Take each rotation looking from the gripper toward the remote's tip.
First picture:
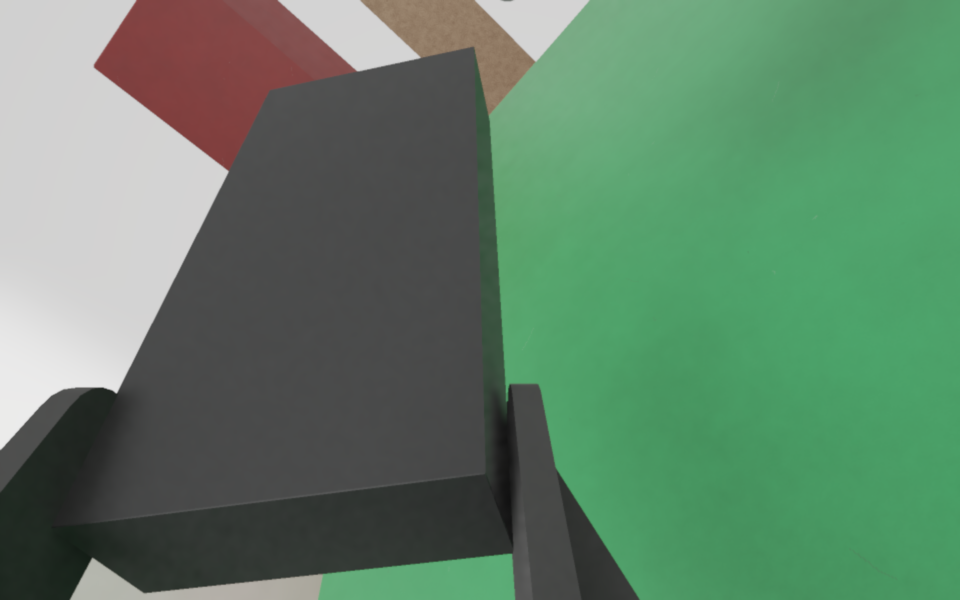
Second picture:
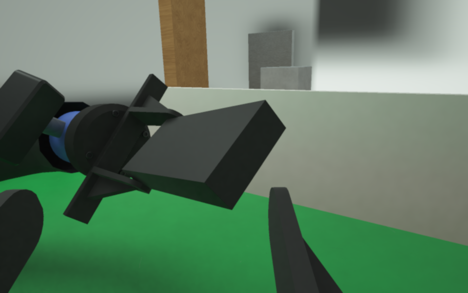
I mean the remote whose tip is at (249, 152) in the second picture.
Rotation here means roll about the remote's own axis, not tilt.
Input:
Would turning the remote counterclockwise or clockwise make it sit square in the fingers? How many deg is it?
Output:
Clockwise, 12 degrees
